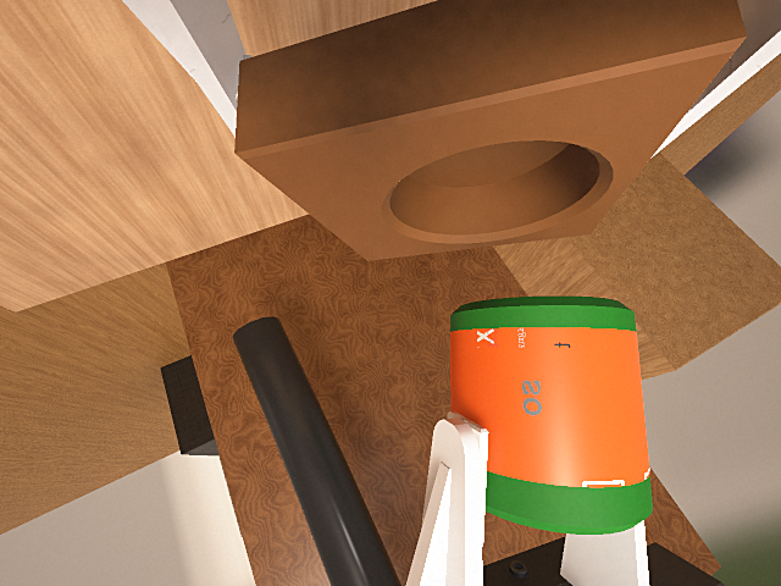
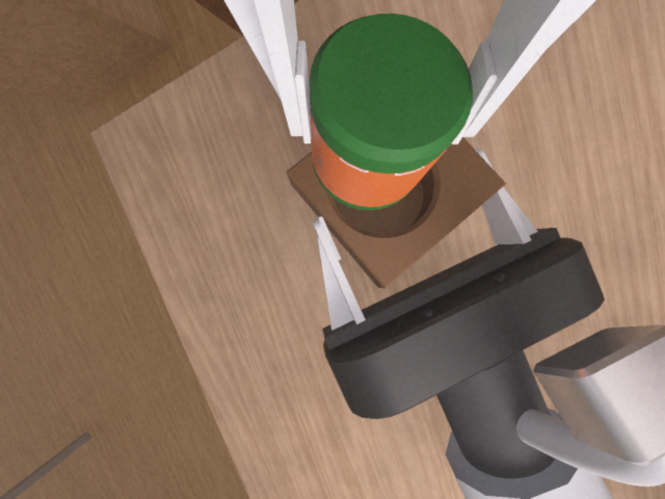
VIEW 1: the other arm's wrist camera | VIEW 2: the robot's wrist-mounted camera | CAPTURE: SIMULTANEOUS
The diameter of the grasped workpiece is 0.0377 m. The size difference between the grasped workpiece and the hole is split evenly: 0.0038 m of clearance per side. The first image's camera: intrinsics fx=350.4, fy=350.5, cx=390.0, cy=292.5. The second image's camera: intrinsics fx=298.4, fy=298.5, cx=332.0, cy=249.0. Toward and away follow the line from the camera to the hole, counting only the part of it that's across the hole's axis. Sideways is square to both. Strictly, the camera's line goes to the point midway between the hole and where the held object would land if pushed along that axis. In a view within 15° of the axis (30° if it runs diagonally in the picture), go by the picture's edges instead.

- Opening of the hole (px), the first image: (488, 207)
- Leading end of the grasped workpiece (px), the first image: (533, 307)
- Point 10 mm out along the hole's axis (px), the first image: (492, 248)
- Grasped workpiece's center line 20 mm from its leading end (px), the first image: (537, 398)
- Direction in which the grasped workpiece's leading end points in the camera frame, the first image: [0.02, -0.99, 0.17]
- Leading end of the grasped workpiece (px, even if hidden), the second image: (366, 160)
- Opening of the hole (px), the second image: (383, 181)
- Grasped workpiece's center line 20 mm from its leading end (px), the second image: (377, 127)
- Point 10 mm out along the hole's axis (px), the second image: (387, 172)
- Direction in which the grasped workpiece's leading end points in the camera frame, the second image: [-0.05, 0.16, 0.99]
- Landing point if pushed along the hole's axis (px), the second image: (359, 181)
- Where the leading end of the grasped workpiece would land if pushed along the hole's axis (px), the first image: (522, 213)
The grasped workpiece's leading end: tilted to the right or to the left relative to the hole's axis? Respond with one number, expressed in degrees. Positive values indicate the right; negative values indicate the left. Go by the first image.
3.8
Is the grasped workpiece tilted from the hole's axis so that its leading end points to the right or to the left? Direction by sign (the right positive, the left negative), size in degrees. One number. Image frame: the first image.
3.8
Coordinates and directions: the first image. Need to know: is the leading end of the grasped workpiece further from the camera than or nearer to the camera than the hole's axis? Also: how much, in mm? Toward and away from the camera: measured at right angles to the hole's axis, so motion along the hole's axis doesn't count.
6.8 mm further
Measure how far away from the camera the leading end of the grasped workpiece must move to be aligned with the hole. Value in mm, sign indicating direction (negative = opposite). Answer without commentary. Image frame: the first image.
-6.8
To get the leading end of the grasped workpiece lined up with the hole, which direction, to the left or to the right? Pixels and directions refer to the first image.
Left
